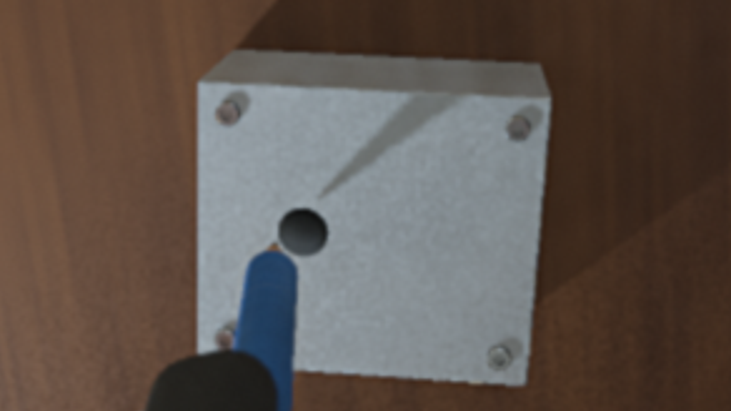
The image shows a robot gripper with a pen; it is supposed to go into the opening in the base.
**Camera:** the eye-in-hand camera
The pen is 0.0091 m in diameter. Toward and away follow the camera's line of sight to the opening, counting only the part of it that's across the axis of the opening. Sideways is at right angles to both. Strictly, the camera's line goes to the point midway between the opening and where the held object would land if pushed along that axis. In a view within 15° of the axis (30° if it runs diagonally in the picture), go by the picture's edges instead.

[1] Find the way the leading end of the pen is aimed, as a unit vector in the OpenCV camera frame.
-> [0.00, -0.35, 0.94]
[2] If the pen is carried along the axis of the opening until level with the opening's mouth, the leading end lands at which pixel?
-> (278, 236)
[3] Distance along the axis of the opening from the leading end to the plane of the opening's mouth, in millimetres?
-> 4.9 mm
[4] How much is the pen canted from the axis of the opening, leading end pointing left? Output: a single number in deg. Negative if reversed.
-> +6
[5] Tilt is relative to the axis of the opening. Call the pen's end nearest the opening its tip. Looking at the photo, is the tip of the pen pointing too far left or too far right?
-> It's pointing too far left.
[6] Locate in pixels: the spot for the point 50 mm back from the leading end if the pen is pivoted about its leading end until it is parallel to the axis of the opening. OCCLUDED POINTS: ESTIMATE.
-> (227, 345)
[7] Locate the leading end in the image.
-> (275, 244)
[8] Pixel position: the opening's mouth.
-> (303, 232)
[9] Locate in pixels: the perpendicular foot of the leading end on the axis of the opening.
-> (299, 240)
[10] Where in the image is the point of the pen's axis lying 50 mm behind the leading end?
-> (263, 356)
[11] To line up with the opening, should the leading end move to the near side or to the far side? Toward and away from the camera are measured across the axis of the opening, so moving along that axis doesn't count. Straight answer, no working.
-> Near side
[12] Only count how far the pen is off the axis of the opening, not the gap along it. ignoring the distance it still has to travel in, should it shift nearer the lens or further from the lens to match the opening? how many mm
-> nearer the lens, 2.6 mm
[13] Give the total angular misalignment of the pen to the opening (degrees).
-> 6°
